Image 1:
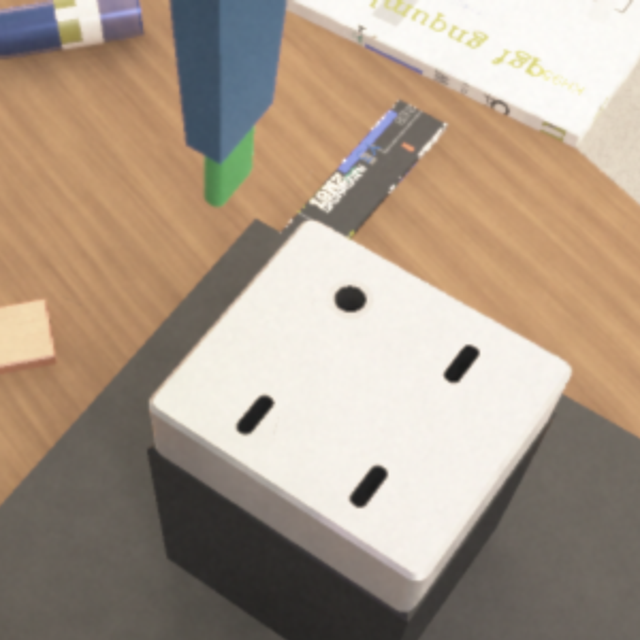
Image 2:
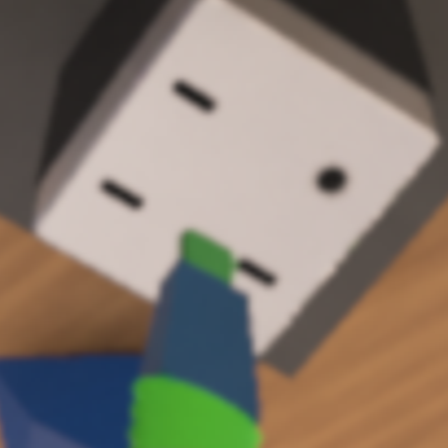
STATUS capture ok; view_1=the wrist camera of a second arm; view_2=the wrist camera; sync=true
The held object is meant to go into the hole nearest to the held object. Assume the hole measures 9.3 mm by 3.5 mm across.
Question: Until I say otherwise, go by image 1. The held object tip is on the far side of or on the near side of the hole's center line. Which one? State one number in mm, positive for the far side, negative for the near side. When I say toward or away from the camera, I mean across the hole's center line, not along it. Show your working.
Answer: Image 1: tip at (228, 183), hole at (255, 414)
Image 2: tip at (206, 245), hole at (194, 96)
Let g be the gap along the axis, d the offset away from image 1's camera, and s the offset to the right in image 1
s ≈ -3.8 mm
In image 1 it looks 30.3 mm out along the axis: 0.48 g + 0.87 d + 0.02 s = 30.3
In image 2 it looks 2.4 mm across the axis (right is positive): 1.0 d + 0.08 s = 2.4
Solving: g = 58.4 mm, d = 2.7 mm
=> +2.7
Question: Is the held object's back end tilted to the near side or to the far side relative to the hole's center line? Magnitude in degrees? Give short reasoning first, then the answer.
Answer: Tip at (228, 183)
20 mm back along its center line: (230, 69)
If it were straight, that would be at (225, 66)
The difference has a component of 2.9 px to the near side
At about 6.55 px/mm, that's 2.9 / 6.55 = 0.4 mm
Its back end leans asin(0.4 / 20) = 1° that way, so its tip points to the far side
=> near side, 1°
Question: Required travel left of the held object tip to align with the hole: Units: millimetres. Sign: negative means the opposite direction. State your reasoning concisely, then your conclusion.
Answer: Tip at (228, 183), hole at (255, 414)
Gap along the axis ≈ 57.6 mm
Pushed straight in, it lands at (233, 401)
Its miss has a component of 21.1 px left
Scale that way ≈ 5.61 px/mm
Offset = 21.1 / 5.61 = 3.8 mm
=> -3.8
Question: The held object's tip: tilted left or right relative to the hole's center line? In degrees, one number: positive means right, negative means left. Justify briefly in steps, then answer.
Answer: Tip at (228, 183)
20 mm back along its center line: (230, 69)
If it were straight, that would be at (225, 66)
The difference has a component of 5.4 px right
At about 8.71 px/mm, that's 5.4 / 8.71 = 0.6 mm
Its back end leans asin(0.6 / 20) = 2° that way, so its tip points left
=> -2
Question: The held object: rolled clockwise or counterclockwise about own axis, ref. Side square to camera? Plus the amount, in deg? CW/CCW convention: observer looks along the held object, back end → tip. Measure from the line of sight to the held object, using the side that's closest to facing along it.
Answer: clockwise, 33°
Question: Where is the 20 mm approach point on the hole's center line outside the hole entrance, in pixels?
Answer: (255, 354)
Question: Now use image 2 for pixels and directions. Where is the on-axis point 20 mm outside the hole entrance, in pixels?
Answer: (192, 148)
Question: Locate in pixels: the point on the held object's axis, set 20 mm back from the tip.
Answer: (202, 326)
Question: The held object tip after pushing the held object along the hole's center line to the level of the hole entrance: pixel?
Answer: (208, 76)
